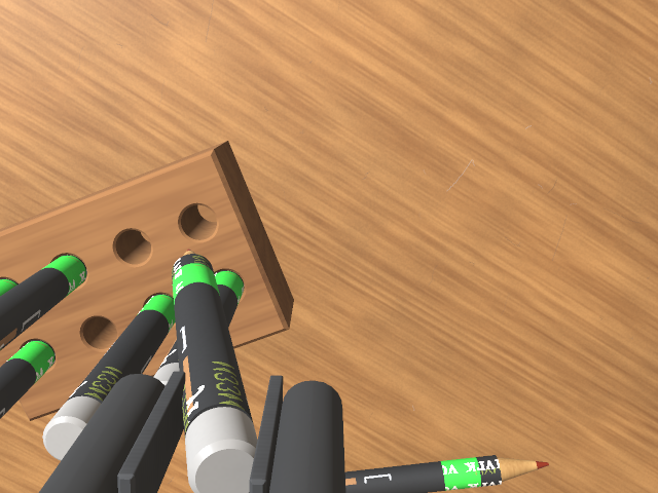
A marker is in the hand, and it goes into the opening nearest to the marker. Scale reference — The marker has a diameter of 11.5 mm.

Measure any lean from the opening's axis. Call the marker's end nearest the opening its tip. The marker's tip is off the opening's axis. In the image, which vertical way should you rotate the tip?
Down

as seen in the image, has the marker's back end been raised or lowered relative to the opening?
it's been lowered.

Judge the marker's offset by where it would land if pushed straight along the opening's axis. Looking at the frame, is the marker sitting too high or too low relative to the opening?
Too low

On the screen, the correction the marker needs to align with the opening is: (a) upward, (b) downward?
(a) upward

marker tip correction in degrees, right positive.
15

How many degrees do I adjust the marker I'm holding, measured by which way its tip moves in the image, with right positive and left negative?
15°

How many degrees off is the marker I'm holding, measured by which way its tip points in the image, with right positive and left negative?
-15°
